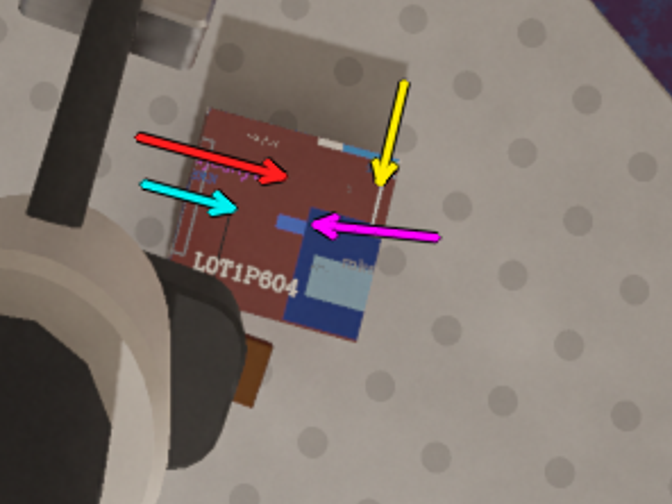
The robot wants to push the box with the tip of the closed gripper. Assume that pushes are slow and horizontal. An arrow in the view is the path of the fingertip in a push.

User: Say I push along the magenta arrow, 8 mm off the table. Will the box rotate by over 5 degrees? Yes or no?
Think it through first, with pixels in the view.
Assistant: The push goes from (435, 237) to (316, 224).
In the view, it goes mostly left.
The center of mass is at (279, 220).
The push's line passes through the center of mass.
Pushing left, through the center of mass, slides it with almost no turn.
Answer: No
